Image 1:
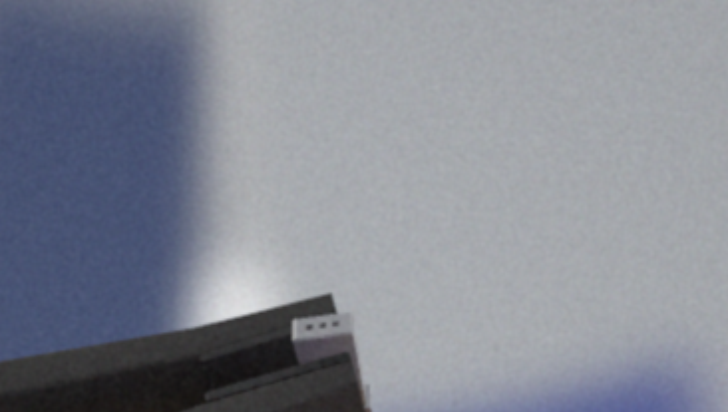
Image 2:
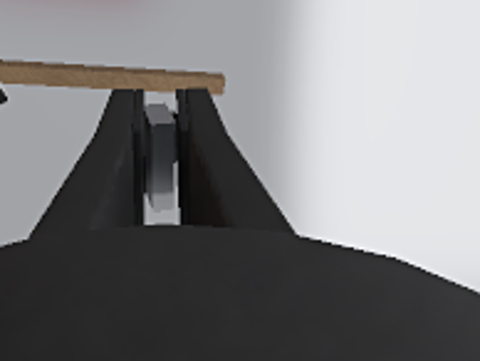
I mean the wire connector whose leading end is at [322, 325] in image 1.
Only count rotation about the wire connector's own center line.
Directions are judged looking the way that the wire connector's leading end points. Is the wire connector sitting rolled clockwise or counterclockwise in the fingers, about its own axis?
Counterclockwise
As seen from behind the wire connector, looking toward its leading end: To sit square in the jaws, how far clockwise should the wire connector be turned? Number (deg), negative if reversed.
10
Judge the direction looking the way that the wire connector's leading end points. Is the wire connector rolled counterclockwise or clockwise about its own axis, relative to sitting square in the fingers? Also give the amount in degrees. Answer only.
Counterclockwise, 10°
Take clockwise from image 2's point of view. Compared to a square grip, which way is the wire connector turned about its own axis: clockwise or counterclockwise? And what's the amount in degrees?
Counterclockwise, 10°
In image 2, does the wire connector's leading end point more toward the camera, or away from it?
Away
